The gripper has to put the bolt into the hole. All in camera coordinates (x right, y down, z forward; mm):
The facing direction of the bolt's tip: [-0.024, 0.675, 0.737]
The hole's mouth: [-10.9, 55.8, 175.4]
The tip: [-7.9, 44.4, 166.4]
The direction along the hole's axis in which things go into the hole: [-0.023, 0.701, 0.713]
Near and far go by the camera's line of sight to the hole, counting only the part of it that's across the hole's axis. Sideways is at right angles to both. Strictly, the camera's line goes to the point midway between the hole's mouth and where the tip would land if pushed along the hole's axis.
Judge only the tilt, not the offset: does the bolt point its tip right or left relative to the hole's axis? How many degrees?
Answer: 0°
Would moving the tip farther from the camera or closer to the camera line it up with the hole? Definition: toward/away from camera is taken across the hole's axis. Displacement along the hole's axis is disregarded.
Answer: Closer
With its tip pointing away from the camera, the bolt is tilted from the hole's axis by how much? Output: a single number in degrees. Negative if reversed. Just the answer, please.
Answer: 2
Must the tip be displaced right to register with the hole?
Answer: No
